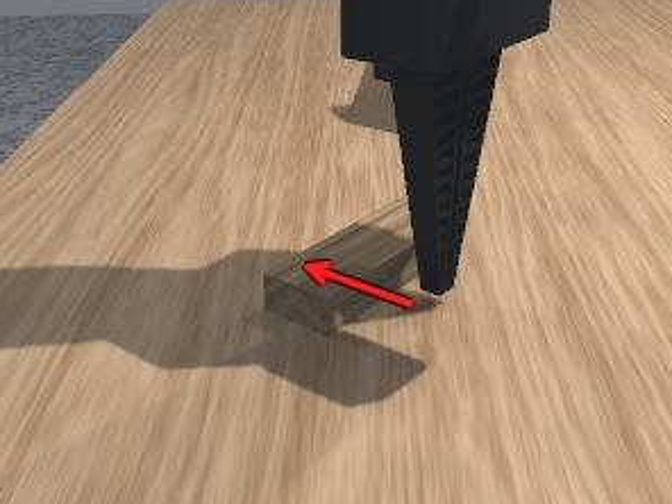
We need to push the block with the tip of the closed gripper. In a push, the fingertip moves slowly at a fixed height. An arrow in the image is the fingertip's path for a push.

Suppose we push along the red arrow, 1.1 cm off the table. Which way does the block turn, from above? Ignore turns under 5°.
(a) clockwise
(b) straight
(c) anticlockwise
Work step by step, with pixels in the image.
The push goes from (410, 303) to (308, 266).
In the image, it goes mostly left.
The center of mass is at (367, 260).
The push's line passes below the center of mass.
Pushing left, below the center of mass, turns it clockwise.
Answer: a
